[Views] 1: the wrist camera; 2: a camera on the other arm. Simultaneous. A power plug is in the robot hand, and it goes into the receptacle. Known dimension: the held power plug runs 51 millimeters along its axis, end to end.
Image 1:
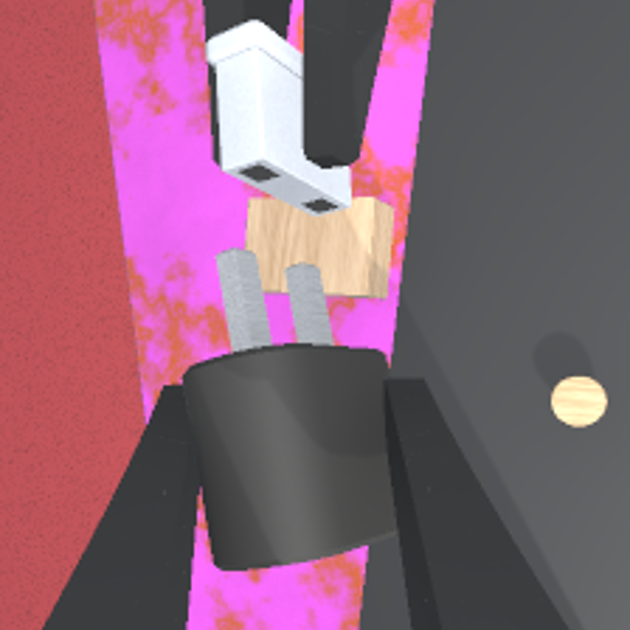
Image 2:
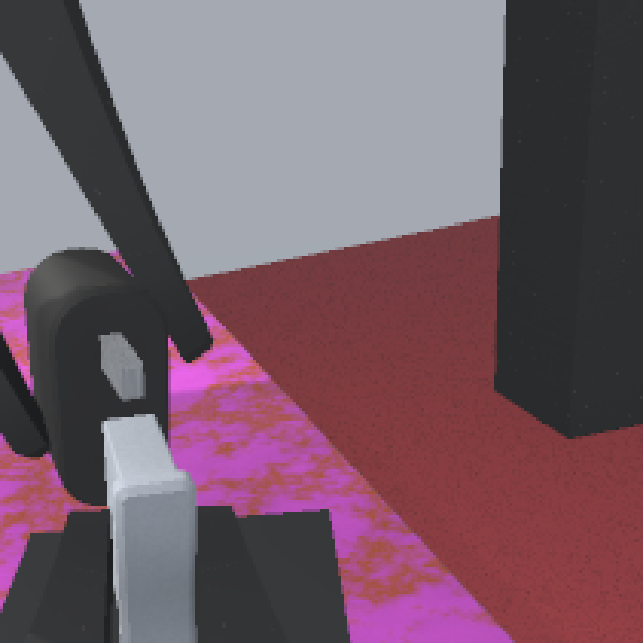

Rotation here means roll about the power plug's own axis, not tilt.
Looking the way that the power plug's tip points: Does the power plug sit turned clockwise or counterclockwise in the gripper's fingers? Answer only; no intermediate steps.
counterclockwise

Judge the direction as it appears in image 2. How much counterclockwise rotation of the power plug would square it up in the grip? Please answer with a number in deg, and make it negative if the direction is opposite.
31
